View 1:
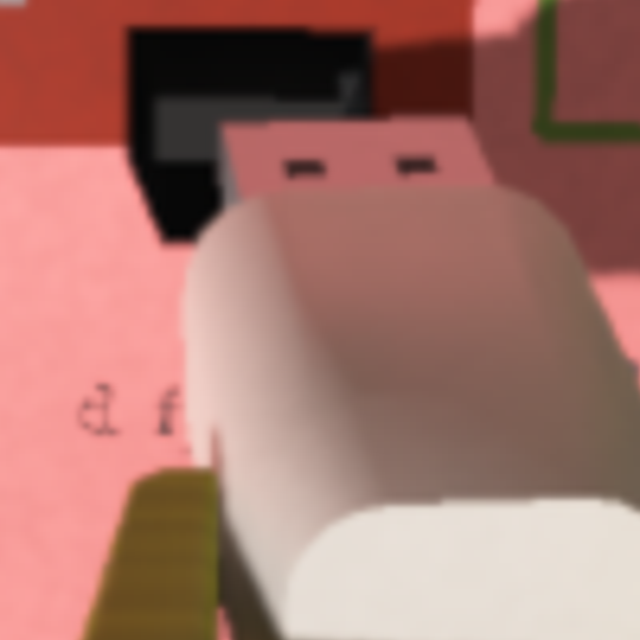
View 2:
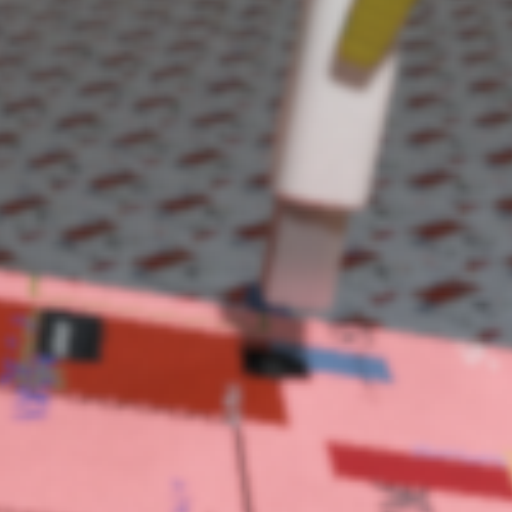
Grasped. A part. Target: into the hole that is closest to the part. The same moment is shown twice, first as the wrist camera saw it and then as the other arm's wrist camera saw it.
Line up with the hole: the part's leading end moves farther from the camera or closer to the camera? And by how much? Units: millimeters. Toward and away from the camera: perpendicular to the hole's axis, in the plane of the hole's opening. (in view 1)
1 mm closer
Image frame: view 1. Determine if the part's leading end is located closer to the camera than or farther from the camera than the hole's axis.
Farther
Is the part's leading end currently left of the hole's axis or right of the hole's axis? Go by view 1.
Right
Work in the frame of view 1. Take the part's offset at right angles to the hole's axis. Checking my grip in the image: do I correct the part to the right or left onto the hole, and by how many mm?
Left, 3 mm
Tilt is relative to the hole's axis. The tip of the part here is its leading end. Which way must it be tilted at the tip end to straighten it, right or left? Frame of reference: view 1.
right
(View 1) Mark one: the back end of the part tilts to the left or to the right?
right
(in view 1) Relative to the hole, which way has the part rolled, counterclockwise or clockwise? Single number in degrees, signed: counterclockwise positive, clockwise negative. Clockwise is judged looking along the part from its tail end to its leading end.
1
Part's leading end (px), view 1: (343, 226)
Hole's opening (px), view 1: (249, 137)
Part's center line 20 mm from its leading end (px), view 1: (409, 427)
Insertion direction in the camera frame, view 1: [-0.03, -0.33, 0.94]
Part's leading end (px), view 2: (294, 298)
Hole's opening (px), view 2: (275, 365)
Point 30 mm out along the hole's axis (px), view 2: (331, 101)
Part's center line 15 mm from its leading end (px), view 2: (320, 166)
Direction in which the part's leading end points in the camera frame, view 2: [-0.21, 0.93, 0.29]
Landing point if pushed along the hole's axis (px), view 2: (282, 355)
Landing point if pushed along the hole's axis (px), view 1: (338, 167)
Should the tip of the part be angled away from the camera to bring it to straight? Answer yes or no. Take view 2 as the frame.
yes
